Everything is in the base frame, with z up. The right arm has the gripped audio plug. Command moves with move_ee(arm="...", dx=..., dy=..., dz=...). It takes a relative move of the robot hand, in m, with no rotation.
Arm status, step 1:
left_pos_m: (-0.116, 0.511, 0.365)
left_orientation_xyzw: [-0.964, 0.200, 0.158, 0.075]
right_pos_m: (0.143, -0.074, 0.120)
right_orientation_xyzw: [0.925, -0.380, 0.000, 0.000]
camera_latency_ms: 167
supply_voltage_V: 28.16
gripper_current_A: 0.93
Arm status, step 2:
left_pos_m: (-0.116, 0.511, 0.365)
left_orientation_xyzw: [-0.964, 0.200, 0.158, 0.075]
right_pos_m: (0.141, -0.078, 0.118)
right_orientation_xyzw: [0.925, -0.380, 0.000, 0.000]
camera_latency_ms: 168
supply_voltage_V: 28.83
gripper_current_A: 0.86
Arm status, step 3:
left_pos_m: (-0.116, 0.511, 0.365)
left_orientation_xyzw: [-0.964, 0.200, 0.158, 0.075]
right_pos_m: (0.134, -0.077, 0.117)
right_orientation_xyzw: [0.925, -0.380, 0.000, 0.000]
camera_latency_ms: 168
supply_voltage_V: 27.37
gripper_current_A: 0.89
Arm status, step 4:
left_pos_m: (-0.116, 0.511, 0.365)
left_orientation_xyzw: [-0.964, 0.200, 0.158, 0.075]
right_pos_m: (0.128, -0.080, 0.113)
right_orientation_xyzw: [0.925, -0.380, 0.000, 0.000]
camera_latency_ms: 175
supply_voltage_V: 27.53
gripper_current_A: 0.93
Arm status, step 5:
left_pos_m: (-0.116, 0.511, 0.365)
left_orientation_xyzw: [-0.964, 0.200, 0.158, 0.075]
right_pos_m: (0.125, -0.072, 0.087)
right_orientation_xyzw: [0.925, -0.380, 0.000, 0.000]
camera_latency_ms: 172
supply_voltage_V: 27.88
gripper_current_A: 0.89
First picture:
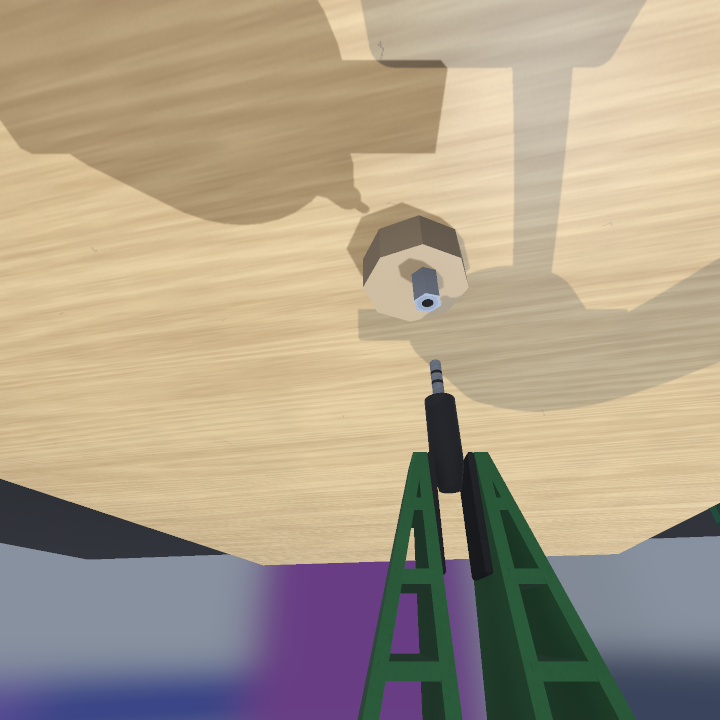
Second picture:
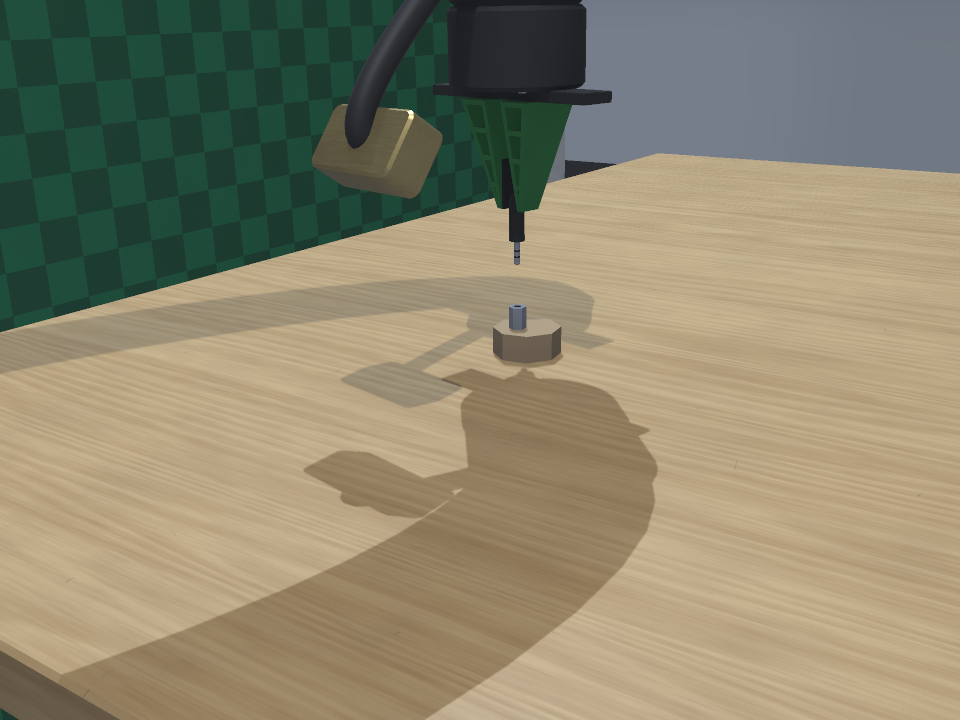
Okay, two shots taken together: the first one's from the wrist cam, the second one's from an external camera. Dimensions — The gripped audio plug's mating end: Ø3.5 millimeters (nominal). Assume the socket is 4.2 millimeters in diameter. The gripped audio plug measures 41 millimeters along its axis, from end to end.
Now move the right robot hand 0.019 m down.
move_ee(arm="right", dx=0.000, dy=0.000, dz=-0.019)
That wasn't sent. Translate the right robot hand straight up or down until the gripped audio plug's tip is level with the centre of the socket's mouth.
move_ee(arm="right", dx=0.000, dy=0.000, dz=-0.025)
